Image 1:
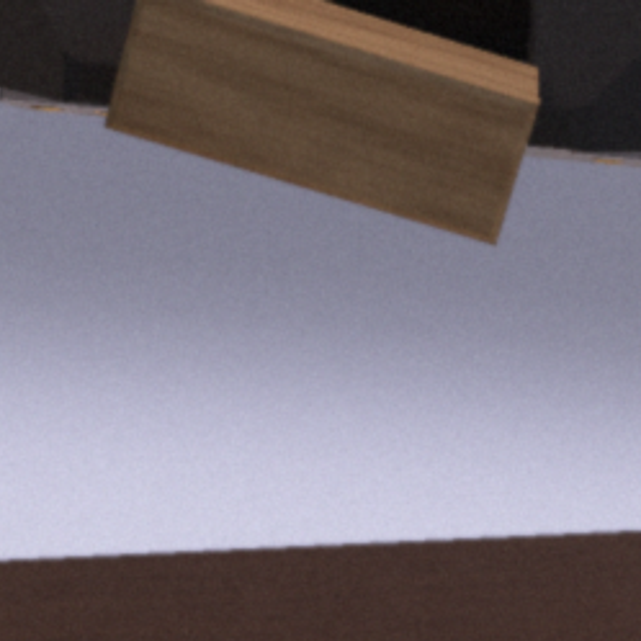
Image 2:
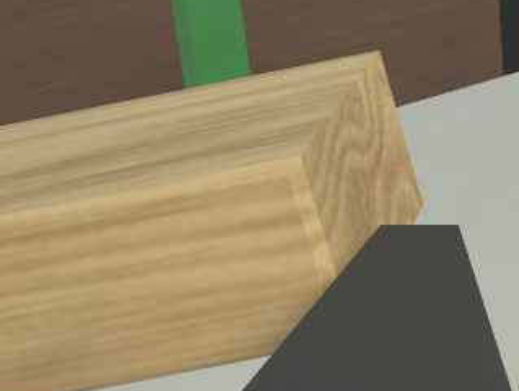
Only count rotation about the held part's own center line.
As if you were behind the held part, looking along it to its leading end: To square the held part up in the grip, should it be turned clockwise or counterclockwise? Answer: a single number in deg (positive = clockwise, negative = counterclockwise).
12
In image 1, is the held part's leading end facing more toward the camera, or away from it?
Toward
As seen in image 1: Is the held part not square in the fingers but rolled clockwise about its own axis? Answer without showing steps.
Yes
